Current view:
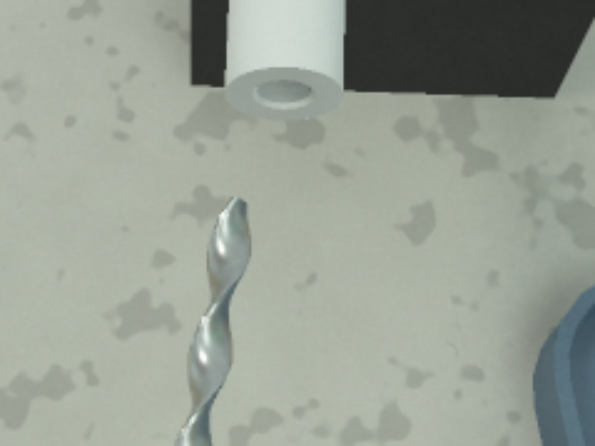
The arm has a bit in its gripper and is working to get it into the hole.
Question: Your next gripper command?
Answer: Swing the bit's rear end 8 degrees right and 4 degrees closer to the camera, pivoting on its leading end. Move the bit 4.4 mm right and 8.4 mm closer to the camera. Then slide it straight in.
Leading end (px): (237, 204)
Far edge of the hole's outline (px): (283, 107)
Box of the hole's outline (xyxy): [257, 82, 311, 107]
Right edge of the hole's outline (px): (311, 95)
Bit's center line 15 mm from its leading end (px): (213, 339)
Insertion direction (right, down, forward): [0.06, -0.94, 0.33]
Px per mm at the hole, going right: 9.8
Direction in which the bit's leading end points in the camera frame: [0.19, -0.95, 0.26]
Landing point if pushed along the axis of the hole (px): (240, 129)
